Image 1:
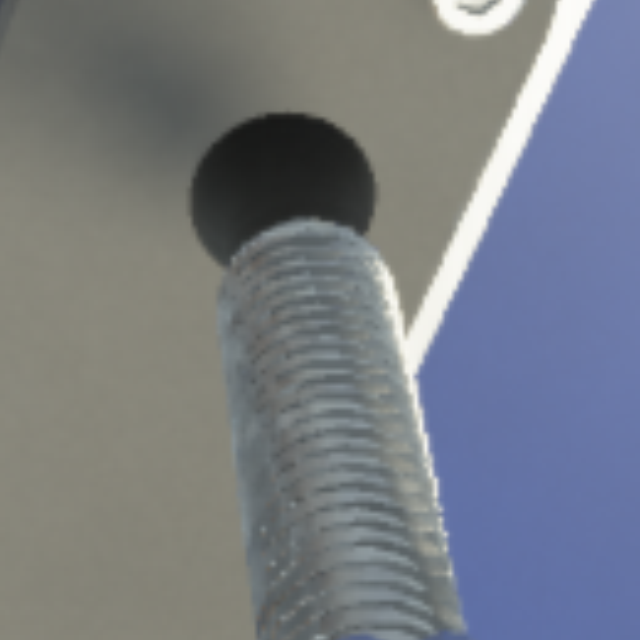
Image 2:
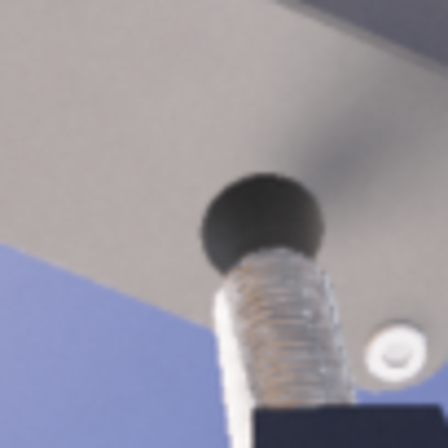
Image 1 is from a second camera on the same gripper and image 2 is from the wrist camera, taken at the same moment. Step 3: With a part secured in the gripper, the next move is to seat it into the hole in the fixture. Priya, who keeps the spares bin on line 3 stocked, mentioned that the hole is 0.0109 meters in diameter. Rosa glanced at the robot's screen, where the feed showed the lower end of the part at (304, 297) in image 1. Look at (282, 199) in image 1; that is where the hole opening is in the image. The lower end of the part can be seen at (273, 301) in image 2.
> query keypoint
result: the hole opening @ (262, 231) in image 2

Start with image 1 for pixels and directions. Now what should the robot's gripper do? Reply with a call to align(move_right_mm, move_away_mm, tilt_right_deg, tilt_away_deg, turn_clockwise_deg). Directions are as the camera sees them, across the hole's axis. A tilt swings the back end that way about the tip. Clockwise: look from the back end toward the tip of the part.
align(-0.3, 0.0, 0, 0, 0)
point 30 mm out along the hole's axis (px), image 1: (321, 435)
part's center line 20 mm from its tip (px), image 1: (332, 465)
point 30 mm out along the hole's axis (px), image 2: (289, 389)
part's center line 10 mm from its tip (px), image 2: (283, 354)
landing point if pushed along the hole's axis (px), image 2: (262, 234)
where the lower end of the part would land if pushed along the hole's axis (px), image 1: (288, 198)
